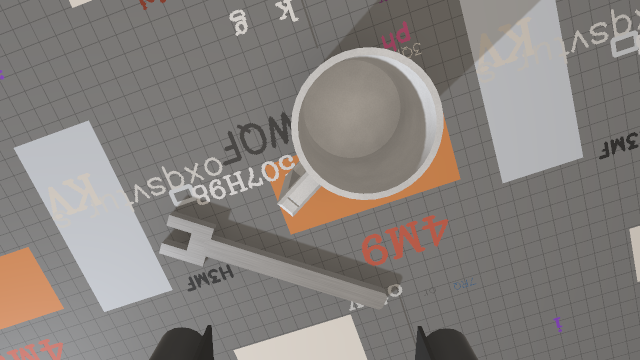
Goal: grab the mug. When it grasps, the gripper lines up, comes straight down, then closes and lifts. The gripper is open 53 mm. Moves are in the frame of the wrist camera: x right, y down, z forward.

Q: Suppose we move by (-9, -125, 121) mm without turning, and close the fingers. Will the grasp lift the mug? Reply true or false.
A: false

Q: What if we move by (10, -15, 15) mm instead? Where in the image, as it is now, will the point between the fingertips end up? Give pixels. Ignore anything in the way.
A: (347, 282)

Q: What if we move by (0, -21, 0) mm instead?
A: (314, 275)

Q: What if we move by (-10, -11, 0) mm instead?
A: (277, 314)

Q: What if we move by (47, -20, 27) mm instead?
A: (457, 261)

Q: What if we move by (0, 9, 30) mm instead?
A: (315, 342)

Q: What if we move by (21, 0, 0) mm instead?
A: (393, 356)
